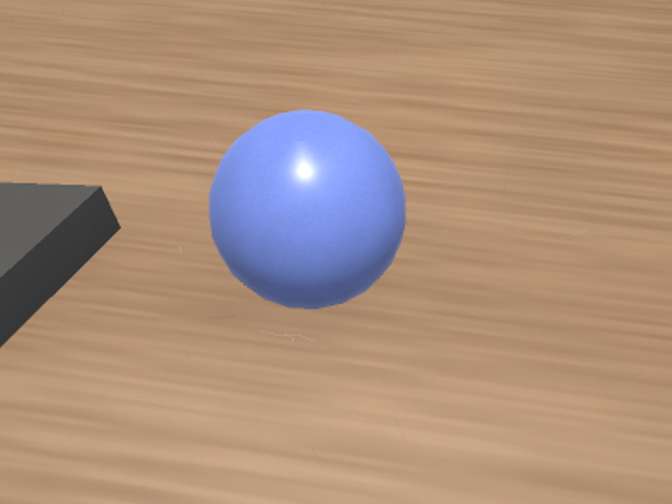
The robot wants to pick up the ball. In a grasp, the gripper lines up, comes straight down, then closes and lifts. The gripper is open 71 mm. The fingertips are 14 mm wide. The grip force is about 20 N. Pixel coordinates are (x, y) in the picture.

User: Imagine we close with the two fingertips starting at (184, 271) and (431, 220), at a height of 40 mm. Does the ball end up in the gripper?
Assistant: No.
